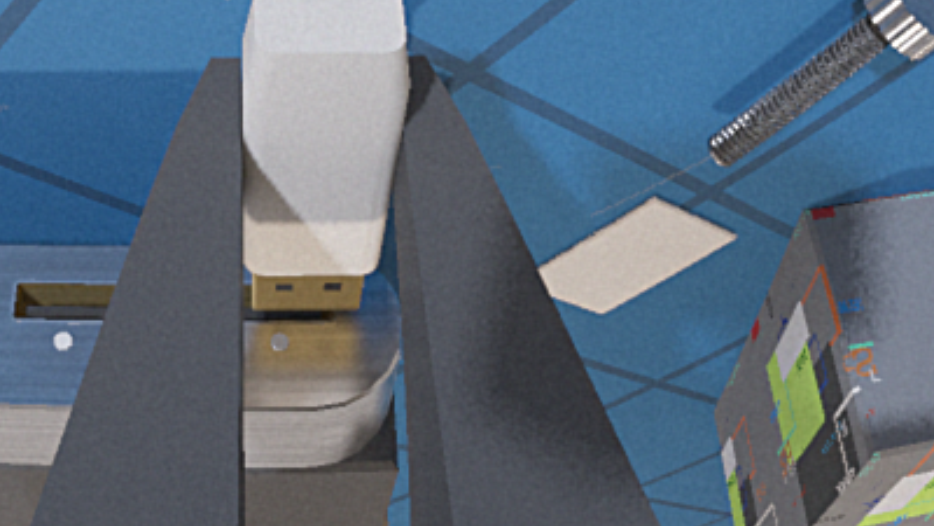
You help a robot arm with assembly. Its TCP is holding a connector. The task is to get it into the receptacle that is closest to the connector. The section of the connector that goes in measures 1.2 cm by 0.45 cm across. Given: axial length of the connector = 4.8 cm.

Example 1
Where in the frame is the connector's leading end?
x=305, y=293

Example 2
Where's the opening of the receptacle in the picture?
x=279, y=302

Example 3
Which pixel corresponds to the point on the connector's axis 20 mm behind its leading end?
x=313, y=199

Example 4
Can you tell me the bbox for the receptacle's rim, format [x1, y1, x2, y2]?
[224, 283, 333, 321]

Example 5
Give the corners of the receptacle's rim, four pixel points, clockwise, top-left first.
x=225, y=284, x=331, y=283, x=333, y=320, x=224, y=321

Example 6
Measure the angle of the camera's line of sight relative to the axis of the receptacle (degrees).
28

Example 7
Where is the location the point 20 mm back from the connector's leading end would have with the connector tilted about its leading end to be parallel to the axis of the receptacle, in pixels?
x=311, y=199

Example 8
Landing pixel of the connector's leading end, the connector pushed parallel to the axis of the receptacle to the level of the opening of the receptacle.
x=305, y=300

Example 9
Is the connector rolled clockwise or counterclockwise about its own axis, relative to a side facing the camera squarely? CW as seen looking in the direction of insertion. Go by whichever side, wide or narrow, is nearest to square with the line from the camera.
counterclockwise
